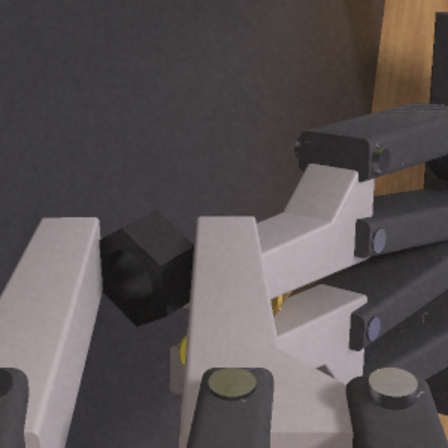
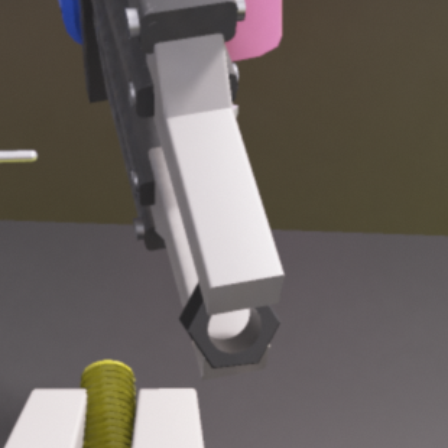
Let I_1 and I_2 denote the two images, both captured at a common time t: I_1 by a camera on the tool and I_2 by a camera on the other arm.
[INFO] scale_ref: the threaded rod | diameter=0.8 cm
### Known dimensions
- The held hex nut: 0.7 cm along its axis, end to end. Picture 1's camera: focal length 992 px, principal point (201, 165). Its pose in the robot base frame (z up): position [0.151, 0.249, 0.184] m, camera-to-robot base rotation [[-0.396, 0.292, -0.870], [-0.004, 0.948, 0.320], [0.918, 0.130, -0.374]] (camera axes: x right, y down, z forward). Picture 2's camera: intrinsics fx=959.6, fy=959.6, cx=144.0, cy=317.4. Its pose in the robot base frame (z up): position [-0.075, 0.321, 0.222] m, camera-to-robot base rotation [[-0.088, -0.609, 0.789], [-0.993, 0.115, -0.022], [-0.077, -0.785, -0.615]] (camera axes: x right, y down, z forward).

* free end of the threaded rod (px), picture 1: (202, 356)
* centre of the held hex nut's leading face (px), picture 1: (165, 258)
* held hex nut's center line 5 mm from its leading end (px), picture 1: (139, 273)
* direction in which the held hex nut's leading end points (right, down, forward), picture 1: [0.67, -0.34, 0.66]
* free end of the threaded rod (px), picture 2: (107, 378)
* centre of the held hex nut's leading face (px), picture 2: (234, 327)
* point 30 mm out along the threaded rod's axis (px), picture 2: (105, 250)
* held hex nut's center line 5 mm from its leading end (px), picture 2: (226, 317)
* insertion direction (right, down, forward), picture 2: [0.04, 0.67, -0.74]
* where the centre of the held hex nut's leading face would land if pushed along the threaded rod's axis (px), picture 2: (243, 378)
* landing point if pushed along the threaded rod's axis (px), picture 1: (192, 233)
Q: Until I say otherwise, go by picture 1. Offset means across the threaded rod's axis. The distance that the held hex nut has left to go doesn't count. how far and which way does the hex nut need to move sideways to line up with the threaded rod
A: 1.6 mm right
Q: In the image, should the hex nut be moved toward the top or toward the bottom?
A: Bottom
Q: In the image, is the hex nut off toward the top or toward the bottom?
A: Top
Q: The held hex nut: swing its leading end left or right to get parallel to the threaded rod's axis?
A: left
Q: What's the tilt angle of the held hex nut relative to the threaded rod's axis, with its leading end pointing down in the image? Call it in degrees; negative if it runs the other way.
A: -9
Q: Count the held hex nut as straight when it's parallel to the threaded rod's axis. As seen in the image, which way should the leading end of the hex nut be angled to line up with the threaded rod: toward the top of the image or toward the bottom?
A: bottom
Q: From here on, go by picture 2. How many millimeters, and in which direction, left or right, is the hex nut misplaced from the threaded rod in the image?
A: 19.4 mm, right
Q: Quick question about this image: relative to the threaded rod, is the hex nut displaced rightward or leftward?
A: It's displaced rightward.
